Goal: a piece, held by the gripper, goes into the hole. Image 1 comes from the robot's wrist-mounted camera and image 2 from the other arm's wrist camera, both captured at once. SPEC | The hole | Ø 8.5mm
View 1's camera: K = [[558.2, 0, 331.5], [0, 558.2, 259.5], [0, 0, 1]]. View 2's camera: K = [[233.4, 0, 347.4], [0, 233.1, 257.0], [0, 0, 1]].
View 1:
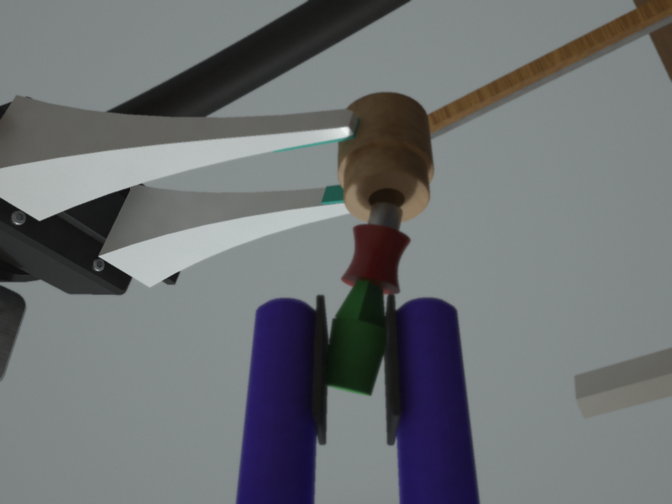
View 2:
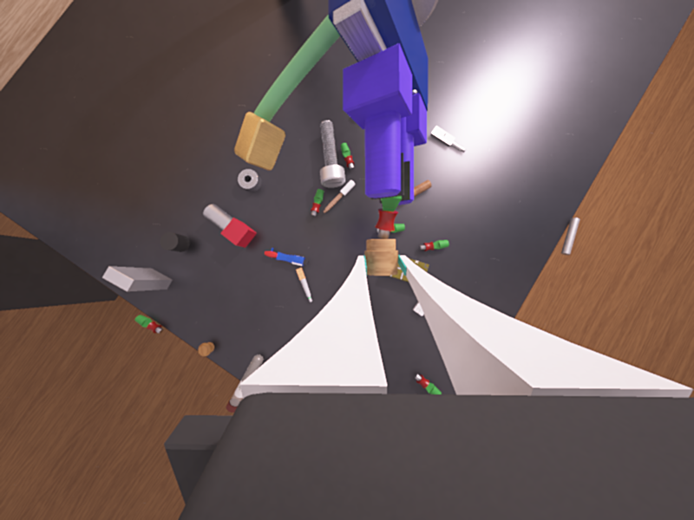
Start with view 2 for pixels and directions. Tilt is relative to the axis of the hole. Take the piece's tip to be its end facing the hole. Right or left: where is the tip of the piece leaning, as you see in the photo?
left
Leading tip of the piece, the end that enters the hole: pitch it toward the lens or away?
Toward the lens
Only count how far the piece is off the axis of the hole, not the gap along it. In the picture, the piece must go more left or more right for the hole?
More left
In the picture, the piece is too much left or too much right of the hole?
Too much right
